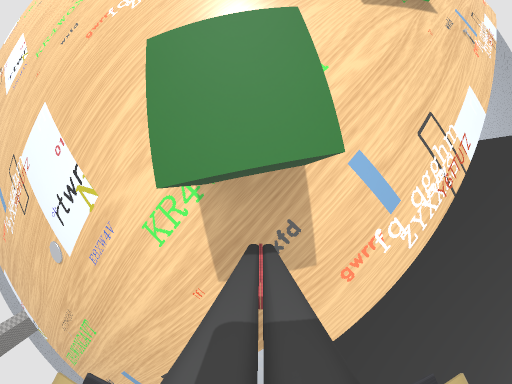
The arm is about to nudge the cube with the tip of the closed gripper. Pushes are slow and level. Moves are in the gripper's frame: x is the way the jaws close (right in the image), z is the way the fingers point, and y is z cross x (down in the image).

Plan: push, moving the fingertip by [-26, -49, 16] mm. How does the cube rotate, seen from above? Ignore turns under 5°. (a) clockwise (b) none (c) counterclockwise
a

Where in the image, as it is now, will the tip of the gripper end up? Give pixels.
[211, 155]

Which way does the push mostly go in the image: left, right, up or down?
up

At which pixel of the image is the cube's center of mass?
[240, 108]

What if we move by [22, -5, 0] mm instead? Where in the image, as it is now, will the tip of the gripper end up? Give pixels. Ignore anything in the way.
[302, 241]

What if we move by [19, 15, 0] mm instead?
[293, 269]

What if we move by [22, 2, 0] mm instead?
[299, 251]
